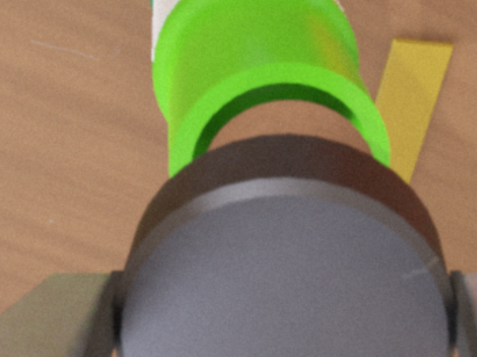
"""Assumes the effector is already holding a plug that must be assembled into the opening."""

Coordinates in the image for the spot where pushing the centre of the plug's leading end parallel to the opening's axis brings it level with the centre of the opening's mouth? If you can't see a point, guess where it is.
(280, 143)
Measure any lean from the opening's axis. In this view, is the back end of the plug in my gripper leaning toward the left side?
Yes
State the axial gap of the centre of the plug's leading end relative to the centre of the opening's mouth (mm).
9
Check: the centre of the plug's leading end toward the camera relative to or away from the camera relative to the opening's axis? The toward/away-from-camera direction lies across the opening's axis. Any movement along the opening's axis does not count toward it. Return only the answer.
toward
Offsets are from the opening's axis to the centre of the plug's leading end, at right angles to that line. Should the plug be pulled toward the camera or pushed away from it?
pushed
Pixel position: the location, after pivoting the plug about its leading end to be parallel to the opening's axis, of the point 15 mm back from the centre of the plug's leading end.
(310, 258)
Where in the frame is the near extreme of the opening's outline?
(260, 85)
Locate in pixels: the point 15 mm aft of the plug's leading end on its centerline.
(287, 259)
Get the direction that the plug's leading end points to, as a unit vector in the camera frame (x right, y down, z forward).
[0.01, -0.27, 0.96]
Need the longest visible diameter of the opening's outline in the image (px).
181
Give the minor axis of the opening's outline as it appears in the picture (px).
160
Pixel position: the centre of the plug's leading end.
(290, 181)
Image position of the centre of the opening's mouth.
(281, 166)
